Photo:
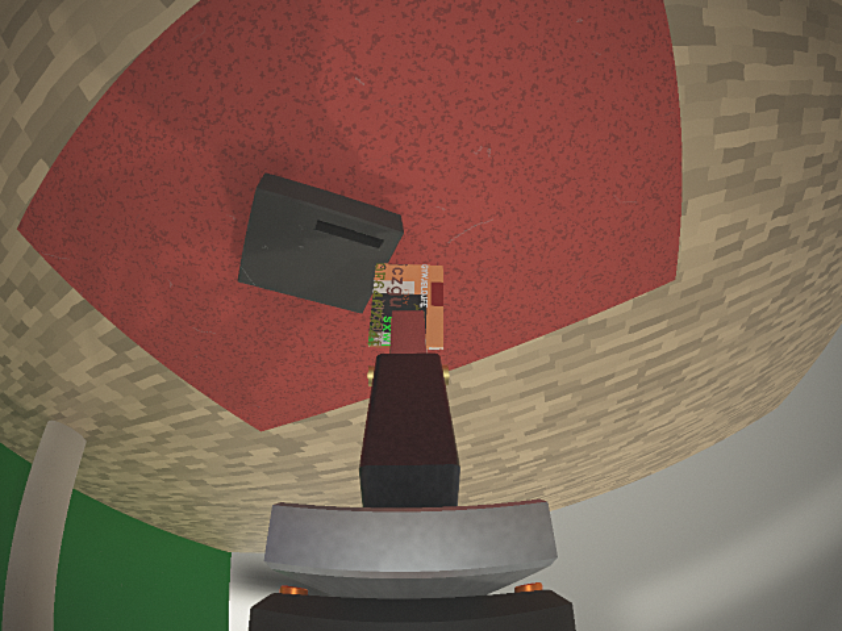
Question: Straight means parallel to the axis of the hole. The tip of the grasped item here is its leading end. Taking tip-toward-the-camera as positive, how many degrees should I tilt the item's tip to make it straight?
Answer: -17 degrees
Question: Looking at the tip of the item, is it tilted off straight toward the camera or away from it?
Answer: Toward
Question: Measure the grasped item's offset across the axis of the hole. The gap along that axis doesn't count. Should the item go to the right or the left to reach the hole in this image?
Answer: The left
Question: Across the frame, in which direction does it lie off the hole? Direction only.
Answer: right
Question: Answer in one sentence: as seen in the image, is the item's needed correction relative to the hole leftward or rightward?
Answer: Its needed correction is leftward.
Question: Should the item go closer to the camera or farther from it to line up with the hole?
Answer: Closer
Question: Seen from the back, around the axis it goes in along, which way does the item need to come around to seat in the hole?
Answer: Clockwise
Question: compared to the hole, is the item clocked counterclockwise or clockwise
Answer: counterclockwise
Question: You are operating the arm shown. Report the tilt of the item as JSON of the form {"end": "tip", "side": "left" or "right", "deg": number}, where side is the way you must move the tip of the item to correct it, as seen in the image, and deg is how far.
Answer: {"end": "tip", "side": "left", "deg": 7}
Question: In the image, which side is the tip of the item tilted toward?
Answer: Right
